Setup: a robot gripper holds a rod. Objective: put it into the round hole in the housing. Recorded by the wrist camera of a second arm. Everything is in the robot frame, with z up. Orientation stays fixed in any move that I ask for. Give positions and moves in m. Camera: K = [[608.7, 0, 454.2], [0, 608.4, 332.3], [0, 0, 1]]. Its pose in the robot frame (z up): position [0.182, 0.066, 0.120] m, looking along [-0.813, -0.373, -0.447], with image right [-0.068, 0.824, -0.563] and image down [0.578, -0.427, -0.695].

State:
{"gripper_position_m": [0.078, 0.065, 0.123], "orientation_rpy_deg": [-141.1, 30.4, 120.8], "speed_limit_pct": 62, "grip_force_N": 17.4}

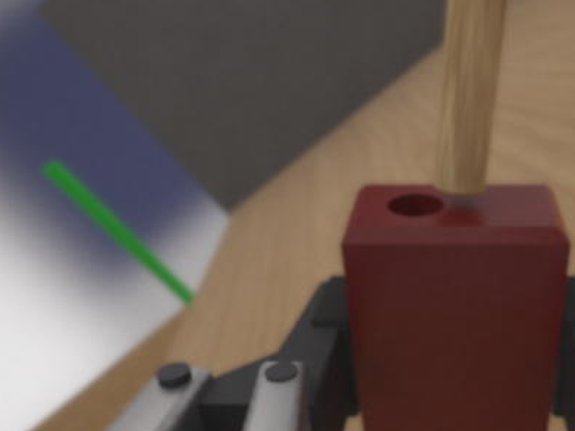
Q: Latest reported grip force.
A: 17.4 N
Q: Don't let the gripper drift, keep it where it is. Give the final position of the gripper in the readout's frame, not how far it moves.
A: [0.078, 0.065, 0.123]
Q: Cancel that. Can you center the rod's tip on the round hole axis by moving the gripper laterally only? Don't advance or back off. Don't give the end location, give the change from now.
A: [0.001, -0.006, 0.004]
